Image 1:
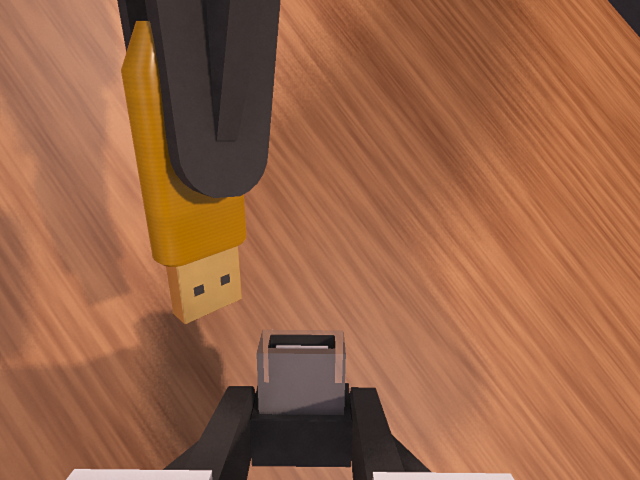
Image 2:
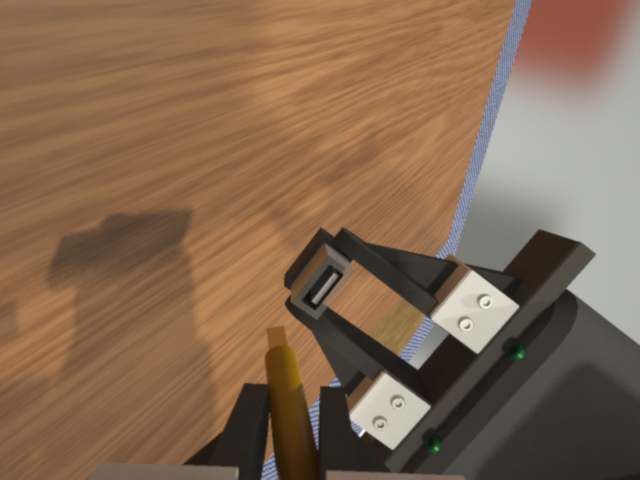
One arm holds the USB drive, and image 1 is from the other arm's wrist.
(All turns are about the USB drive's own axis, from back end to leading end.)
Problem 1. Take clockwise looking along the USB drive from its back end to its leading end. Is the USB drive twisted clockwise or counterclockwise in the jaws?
counterclockwise
